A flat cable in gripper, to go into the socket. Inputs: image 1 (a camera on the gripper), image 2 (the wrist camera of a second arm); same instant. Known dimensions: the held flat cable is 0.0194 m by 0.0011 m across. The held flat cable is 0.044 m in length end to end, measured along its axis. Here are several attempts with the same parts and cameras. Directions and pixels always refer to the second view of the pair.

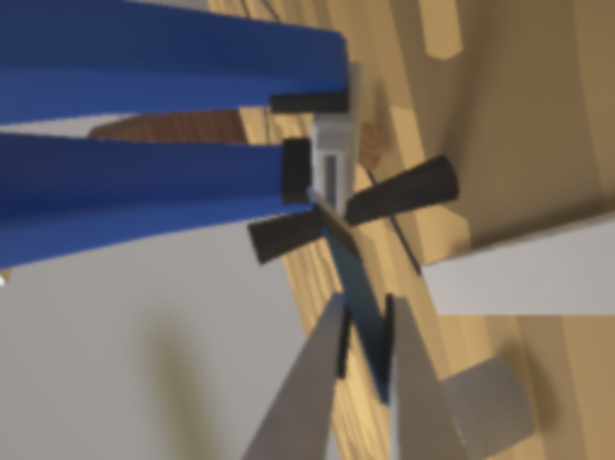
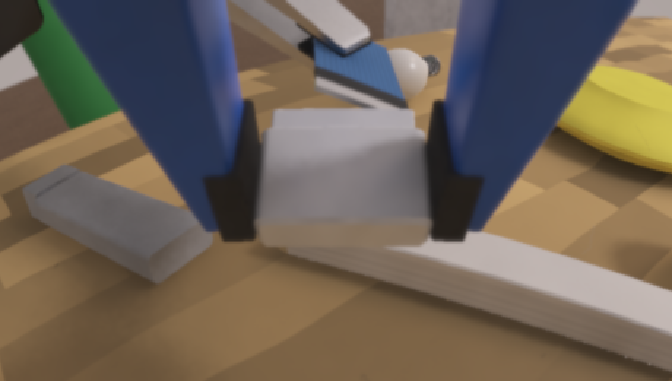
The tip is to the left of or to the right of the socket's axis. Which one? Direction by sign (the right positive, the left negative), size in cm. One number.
+0.4
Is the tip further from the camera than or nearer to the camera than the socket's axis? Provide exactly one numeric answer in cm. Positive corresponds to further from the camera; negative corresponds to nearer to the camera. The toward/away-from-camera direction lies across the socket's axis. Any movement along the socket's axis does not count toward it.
0.0
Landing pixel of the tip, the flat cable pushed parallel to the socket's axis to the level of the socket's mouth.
(365, 118)

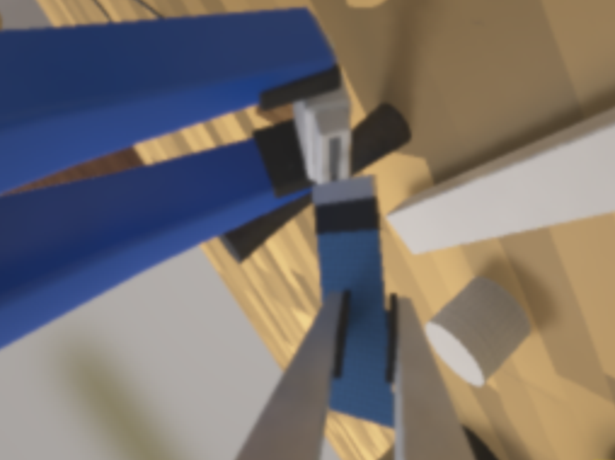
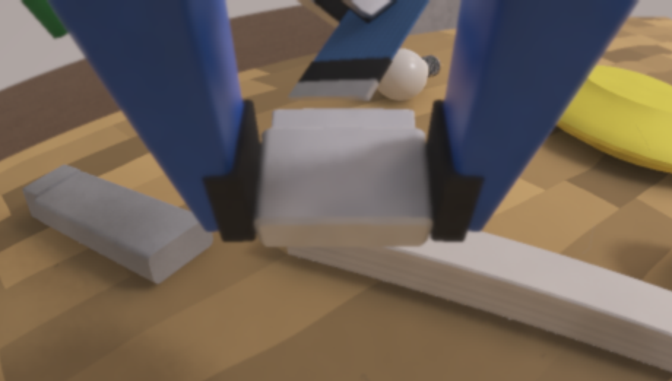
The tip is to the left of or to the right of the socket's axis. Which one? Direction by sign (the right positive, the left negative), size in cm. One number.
-0.3
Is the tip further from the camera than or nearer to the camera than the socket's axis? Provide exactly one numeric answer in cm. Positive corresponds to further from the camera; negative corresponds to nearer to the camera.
0.0
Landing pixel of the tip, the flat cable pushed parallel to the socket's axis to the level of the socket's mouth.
(325, 118)

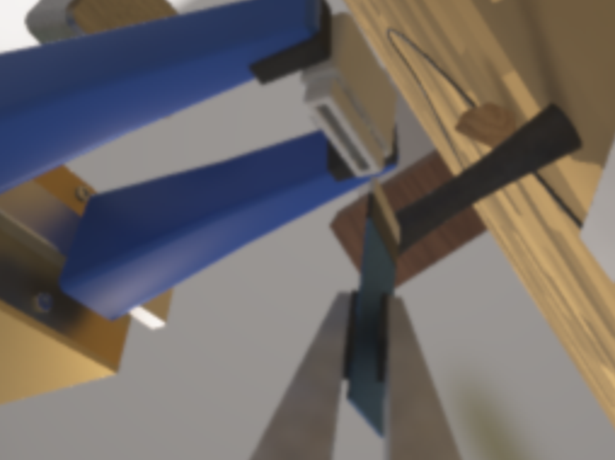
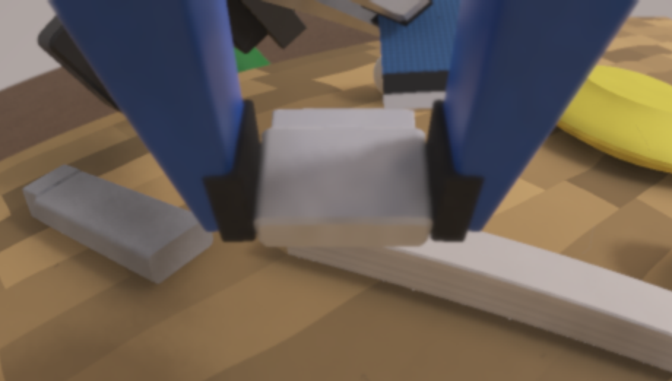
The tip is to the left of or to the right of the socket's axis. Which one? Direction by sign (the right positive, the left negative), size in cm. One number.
+1.7
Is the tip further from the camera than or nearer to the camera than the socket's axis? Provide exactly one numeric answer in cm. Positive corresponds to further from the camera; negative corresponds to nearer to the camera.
+0.4
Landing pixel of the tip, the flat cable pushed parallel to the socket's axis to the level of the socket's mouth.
(438, 126)

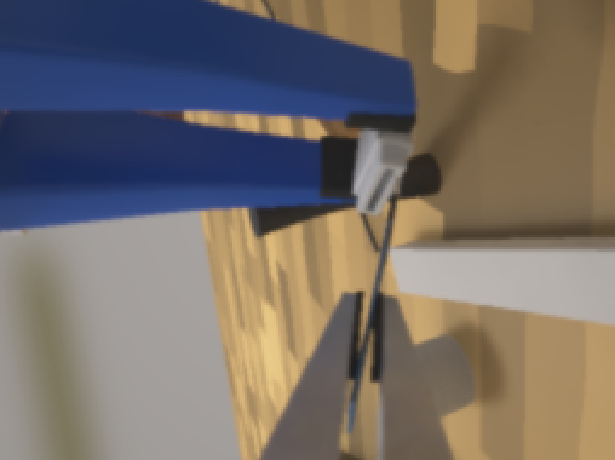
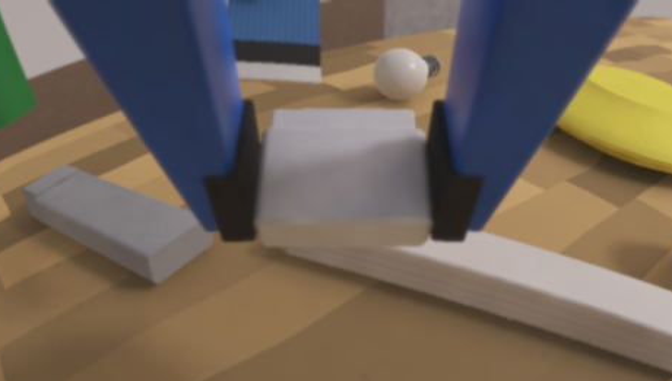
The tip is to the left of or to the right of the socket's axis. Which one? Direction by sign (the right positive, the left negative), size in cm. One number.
-1.4
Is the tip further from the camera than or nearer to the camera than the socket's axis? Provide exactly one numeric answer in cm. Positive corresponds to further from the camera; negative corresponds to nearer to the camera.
+0.2
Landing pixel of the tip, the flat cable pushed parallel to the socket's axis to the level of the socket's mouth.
(265, 121)

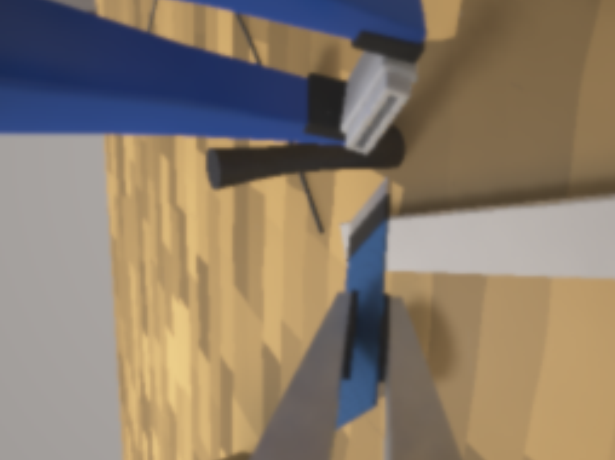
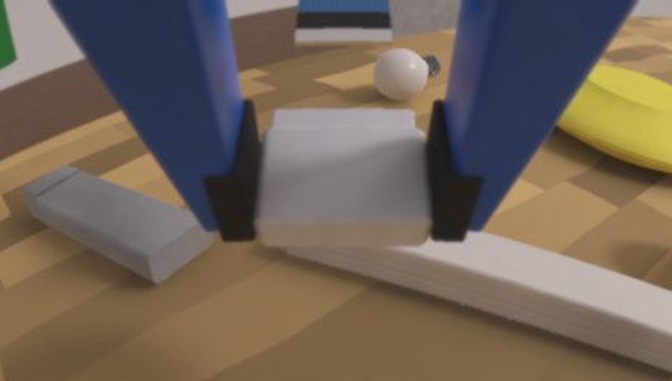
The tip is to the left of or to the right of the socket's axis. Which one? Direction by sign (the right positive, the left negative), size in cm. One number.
0.0
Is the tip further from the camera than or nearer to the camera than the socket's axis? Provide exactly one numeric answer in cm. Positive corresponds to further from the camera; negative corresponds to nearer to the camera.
0.0
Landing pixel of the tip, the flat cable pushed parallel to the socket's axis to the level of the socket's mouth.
(343, 119)

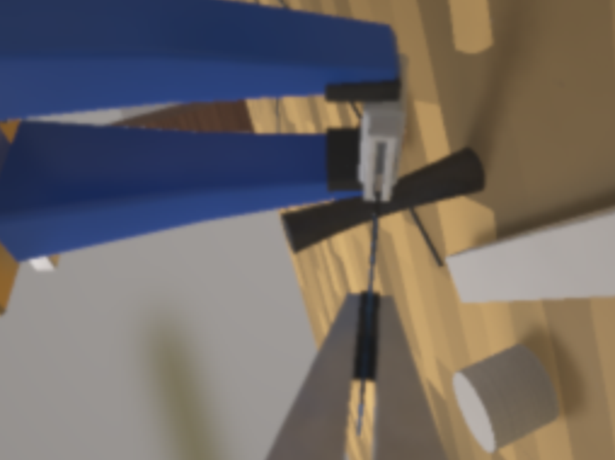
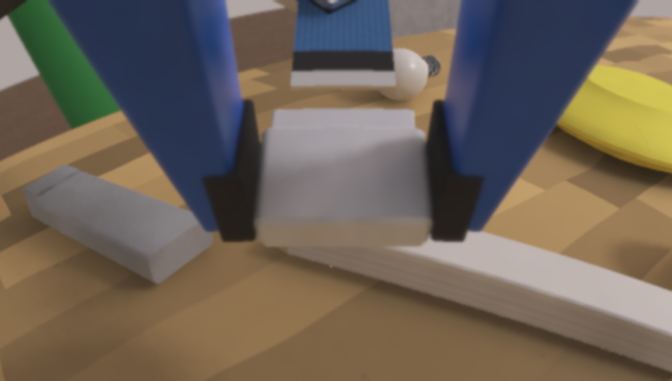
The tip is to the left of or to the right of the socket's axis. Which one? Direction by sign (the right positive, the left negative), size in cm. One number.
0.0
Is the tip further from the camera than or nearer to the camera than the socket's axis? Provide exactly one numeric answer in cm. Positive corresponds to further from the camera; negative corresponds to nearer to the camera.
0.0
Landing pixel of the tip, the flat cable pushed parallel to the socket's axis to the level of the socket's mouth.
(343, 118)
